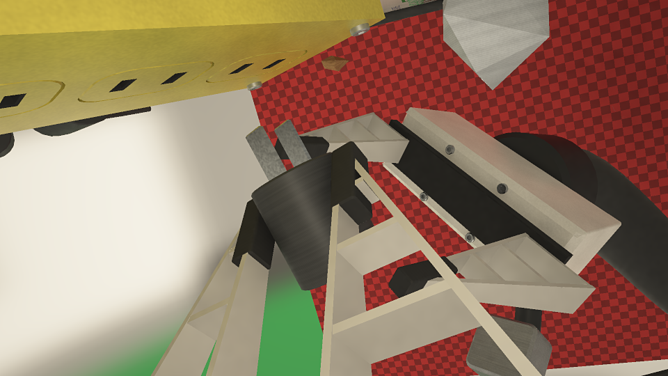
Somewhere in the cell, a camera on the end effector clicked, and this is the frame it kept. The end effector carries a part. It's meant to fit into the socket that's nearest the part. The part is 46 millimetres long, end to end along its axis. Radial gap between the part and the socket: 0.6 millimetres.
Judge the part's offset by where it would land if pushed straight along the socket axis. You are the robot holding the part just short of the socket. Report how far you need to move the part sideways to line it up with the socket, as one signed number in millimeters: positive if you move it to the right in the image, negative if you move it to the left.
+3 mm
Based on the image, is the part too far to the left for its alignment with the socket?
Yes
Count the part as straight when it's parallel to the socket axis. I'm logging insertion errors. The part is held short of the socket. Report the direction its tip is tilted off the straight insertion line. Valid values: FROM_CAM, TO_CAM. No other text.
FROM_CAM
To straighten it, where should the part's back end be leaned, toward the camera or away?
It should be leaned away from the camera.
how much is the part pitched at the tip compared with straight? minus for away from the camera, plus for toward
-9°
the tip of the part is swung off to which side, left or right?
left
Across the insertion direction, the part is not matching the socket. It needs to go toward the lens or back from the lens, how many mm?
Back from the lens, 2 mm.
